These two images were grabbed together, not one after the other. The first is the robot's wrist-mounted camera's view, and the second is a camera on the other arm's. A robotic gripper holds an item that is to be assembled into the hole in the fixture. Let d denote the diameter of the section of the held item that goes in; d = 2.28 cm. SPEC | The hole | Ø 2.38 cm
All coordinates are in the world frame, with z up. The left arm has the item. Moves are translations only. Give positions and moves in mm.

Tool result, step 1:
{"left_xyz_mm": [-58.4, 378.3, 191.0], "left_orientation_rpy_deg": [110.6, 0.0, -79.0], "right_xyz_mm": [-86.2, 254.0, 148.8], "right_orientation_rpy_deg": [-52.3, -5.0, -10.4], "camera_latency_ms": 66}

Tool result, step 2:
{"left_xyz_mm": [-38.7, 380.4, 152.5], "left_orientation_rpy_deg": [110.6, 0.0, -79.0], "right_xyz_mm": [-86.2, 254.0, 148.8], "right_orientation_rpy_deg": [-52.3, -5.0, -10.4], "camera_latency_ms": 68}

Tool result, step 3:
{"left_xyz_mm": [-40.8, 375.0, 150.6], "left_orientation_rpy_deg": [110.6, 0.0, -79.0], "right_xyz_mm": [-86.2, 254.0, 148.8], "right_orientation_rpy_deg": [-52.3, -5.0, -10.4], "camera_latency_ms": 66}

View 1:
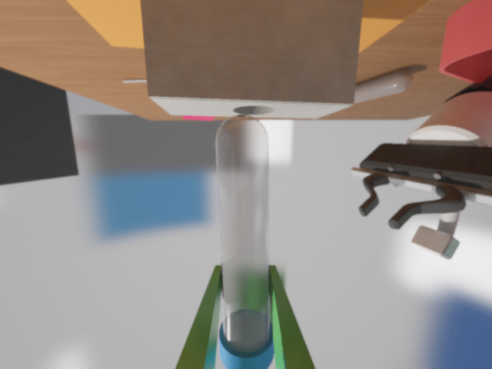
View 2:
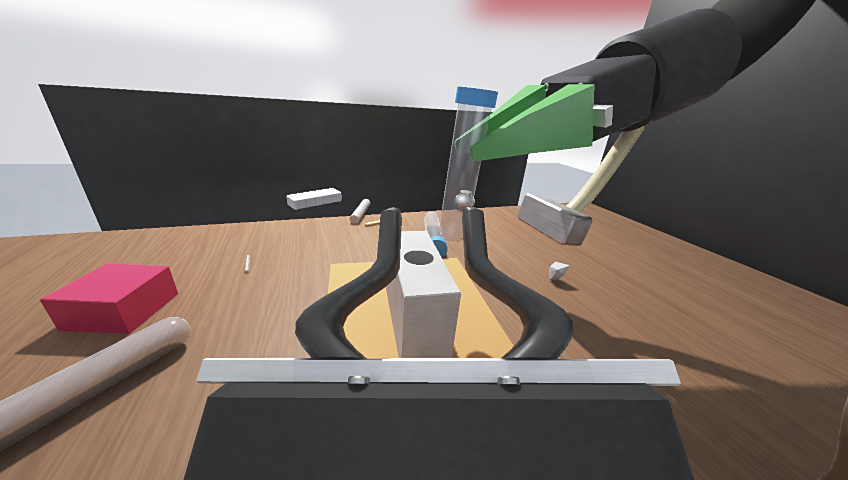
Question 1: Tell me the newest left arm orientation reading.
[110.6, 0.0, -79.0]
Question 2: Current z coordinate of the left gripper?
150.6 mm
